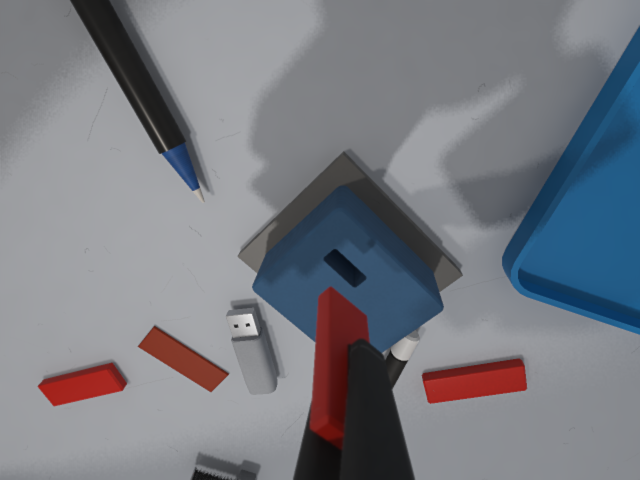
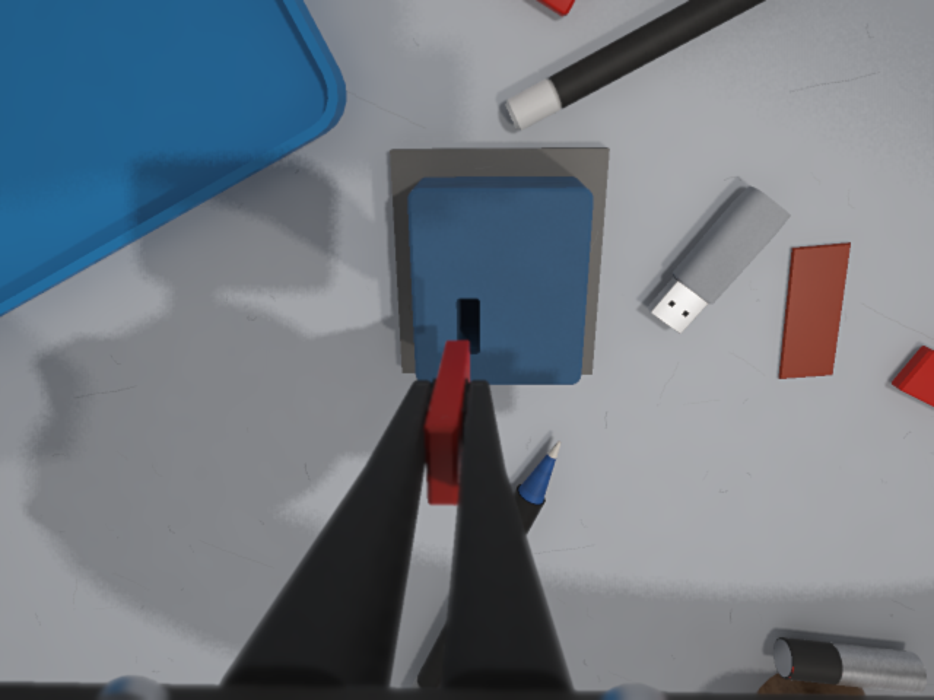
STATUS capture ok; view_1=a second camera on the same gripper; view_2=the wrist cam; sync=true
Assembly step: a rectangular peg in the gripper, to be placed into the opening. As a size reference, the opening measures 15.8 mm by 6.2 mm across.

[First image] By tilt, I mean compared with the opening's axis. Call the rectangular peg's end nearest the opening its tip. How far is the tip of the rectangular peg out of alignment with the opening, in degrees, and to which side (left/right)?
3 degrees, left
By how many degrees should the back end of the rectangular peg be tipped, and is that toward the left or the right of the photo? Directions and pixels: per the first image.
3°, toward the left.
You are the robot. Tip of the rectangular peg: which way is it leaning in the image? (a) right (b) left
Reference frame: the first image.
b
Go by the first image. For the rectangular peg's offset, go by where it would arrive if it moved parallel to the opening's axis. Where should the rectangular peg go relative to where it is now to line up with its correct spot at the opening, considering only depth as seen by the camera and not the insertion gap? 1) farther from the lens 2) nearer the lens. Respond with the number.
1
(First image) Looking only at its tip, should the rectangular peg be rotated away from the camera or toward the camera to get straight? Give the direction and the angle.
Away from the camera, 2°
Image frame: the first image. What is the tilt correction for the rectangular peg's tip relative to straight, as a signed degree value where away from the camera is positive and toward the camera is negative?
+2°
